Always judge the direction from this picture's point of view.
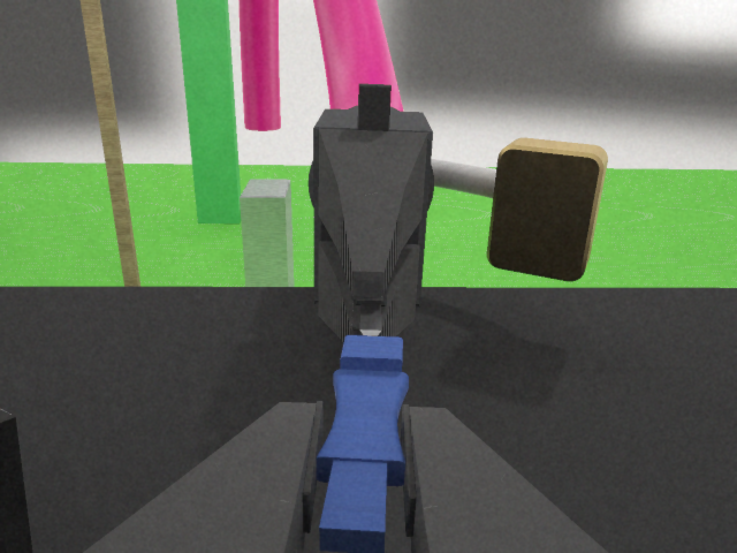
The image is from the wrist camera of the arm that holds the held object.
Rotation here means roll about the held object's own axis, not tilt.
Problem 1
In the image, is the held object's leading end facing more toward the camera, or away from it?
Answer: Away
